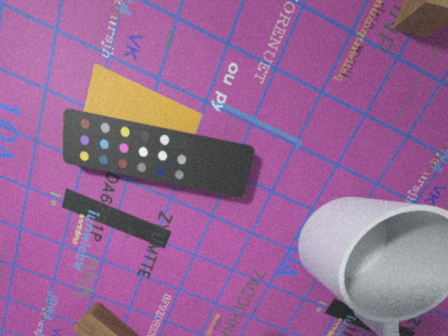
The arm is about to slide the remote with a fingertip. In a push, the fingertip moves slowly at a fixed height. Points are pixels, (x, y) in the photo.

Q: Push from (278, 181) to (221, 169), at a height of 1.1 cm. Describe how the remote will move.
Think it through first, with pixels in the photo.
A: In the photo, it goes mostly left.
The center of mass is at (159, 155).
The push's line passes through the center of mass.
Pushing left, through the center of mass, slides it with almost no turn.
Answer: It slides along with almost no turn.
